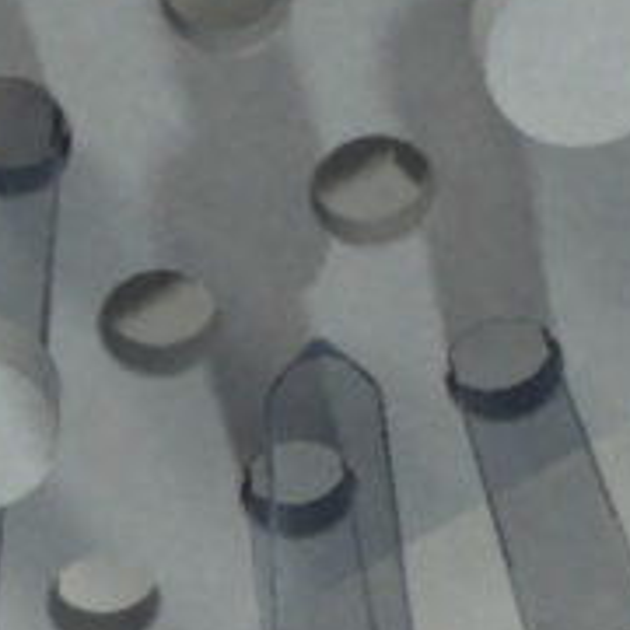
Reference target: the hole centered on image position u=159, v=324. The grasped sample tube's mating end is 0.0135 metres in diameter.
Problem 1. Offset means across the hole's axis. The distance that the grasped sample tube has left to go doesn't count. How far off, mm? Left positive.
-19 mm
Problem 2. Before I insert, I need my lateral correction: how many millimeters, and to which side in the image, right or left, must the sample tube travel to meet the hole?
19 mm, left
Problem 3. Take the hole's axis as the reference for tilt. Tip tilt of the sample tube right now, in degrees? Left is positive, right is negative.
-3°
